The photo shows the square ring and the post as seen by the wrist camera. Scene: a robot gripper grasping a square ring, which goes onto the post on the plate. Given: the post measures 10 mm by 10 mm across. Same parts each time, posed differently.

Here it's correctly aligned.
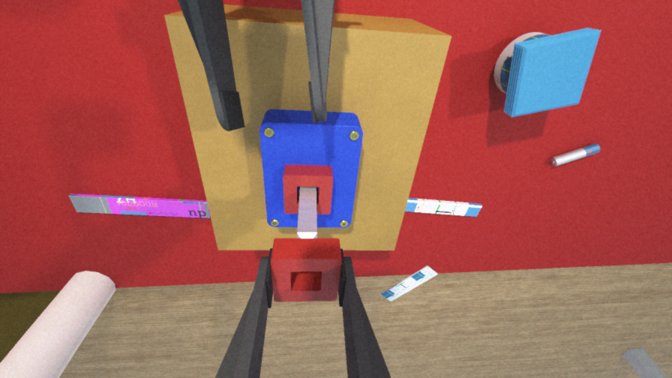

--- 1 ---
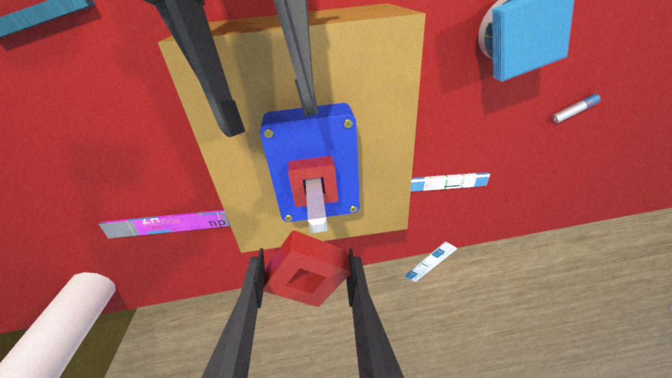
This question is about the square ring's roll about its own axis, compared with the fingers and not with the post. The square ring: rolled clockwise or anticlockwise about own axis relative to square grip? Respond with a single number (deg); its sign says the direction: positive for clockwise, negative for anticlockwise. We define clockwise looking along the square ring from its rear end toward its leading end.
28

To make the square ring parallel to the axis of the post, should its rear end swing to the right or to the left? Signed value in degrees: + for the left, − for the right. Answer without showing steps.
-3

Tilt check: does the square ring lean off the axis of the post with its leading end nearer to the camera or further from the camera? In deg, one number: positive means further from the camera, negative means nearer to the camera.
0

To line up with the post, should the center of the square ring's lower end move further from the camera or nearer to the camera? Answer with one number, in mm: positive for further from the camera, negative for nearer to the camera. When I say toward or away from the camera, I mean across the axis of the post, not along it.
2.2

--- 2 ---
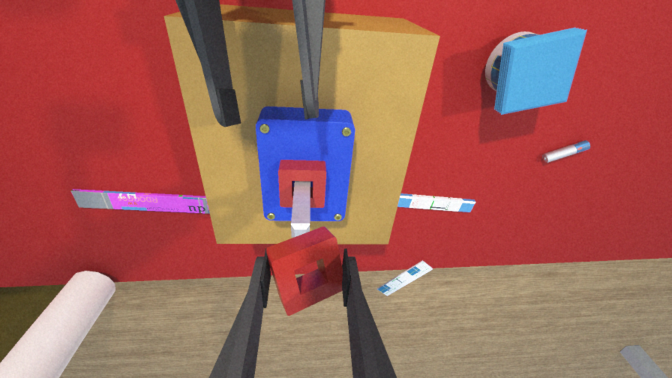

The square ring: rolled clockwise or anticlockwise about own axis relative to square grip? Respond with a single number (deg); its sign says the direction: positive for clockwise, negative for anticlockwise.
-13

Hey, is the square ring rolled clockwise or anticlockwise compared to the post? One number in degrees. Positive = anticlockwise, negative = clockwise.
10

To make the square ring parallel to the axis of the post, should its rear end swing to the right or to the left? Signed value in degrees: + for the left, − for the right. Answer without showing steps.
20

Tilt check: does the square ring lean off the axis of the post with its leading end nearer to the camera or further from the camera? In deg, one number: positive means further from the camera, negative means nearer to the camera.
19

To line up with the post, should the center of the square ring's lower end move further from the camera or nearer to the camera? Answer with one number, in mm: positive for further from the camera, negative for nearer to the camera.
1.2
